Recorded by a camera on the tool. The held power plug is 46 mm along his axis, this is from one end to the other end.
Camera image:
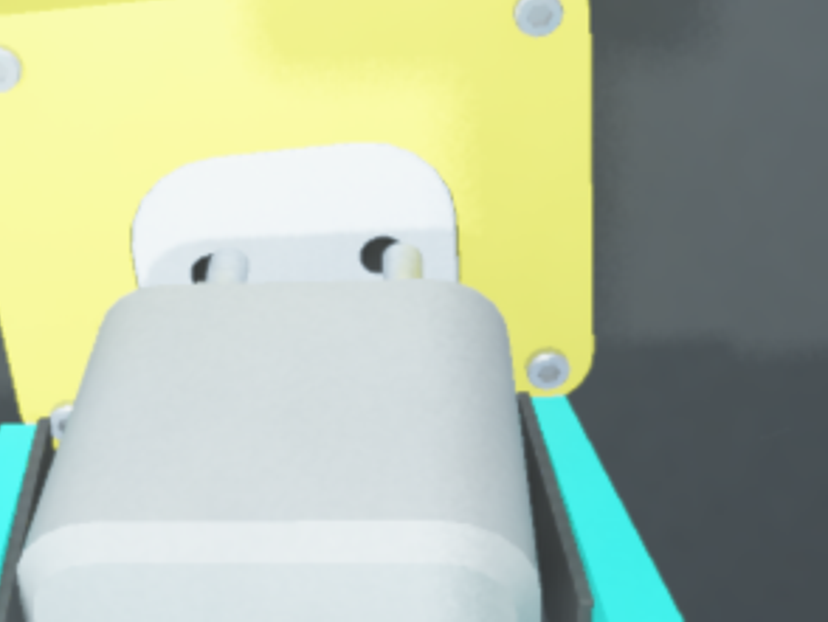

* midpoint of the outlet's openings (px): (297, 264)
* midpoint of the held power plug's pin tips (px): (316, 258)
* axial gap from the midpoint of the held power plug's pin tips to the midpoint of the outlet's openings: 2.0 mm
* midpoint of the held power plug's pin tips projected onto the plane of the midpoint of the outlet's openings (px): (315, 248)
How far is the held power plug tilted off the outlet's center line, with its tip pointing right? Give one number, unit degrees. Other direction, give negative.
7
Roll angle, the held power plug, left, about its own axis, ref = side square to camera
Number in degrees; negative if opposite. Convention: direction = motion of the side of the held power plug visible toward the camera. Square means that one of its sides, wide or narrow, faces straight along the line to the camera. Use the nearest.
9
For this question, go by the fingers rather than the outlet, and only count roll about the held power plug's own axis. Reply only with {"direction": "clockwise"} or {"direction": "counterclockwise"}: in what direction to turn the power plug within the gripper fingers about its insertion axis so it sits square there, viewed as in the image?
{"direction": "clockwise"}
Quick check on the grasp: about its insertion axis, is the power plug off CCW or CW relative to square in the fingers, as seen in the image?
CCW
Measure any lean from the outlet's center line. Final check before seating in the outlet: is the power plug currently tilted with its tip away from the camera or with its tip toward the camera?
It is tilted with its tip 2° toward the camera.
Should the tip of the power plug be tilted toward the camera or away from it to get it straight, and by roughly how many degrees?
Away from the camera, 2°
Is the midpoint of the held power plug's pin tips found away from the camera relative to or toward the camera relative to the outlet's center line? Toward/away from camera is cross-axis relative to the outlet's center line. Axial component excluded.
toward
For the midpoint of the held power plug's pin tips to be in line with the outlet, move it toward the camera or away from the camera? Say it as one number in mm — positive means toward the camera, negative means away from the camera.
-2.0
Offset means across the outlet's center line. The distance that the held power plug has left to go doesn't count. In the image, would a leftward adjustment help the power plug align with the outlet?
Yes
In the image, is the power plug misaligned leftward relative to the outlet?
No
